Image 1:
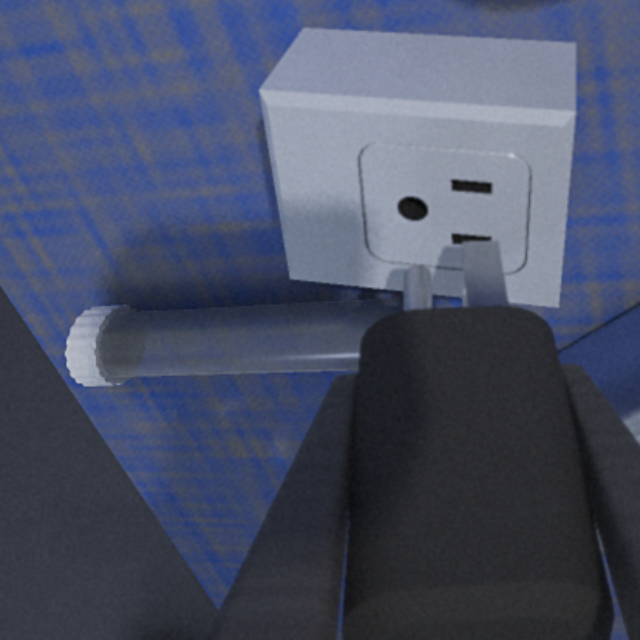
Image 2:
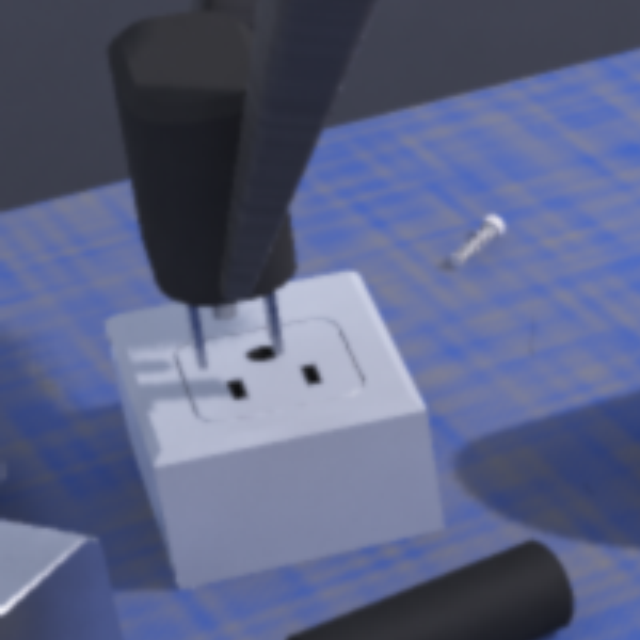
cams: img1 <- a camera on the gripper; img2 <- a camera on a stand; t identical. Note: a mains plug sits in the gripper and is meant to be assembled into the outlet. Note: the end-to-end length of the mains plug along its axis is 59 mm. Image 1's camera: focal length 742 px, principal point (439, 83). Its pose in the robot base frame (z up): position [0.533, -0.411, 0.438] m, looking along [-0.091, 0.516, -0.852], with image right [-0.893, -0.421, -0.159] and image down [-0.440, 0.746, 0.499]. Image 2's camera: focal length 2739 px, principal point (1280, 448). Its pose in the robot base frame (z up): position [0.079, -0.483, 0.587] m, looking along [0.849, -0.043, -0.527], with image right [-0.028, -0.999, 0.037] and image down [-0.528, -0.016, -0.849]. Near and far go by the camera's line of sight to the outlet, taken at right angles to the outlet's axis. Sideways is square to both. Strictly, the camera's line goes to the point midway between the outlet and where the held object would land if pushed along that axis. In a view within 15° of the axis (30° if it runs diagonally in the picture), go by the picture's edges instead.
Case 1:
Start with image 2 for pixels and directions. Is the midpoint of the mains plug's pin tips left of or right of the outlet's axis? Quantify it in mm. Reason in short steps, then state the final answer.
Tip at (232, 334), outlet at (269, 368)
Gap along the axis ≈ 9.7 mm
Pushed straight in, it lands at (241, 381)
Its miss has a component of 29.5 px left
Scale that way ≈ 5.95 px/mm
Offset = 29.5 / 5.95 = 5.0 mm
=> left, 5.0 mm
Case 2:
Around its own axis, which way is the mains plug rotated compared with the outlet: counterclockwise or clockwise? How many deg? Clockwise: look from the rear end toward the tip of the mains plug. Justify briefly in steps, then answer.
Across its tip, its midline runs from (190, 342) to (274, 326)
Matched to the outlet, that would run from (190, 342) to (274, 326)
So it's rolled about 0°
=> 0 degrees
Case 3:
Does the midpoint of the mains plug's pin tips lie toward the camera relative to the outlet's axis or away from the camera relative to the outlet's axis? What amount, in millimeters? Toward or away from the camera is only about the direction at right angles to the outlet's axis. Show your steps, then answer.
Image 2: tip at (232, 334), outlet at (269, 368)
Image 1: tip at (450, 271), outlet at (444, 211)
Let g be the gap along the axis, d the offset away from image 2's camera, and s the offset to the right in image 2
s ≈ -5.0 mm
In image 2 it looks 6.9 mm out along the axis: 0.88 g + 0.48 d = 6.9
In image 1 it looks 3.6 mm across the axis (right is positive): -1.0 d - 0.1 s = 3.6
Solving: g = 9.5 mm, d = -3.1 mm
=> toward, 3.1 mm
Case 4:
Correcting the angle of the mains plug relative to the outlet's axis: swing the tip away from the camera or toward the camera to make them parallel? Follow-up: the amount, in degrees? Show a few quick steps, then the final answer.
If it were straight, the mains plug would be seen about 62° from end-on
It's seen about 50° from end-on
Its rear end leans 62 - 50 = 12° toward the camera, so its tip points away from the camera
=> toward, 12 degrees
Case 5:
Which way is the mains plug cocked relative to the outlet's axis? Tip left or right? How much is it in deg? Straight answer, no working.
left, 1 degree
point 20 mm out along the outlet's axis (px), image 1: (425, 291)
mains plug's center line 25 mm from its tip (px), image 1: (459, 393)
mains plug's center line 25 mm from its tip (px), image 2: (214, 221)
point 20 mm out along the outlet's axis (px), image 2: (251, 270)
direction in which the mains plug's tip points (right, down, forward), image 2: [-0.13, 0.74, 0.66]
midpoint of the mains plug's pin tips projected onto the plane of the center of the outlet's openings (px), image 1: (458, 234)
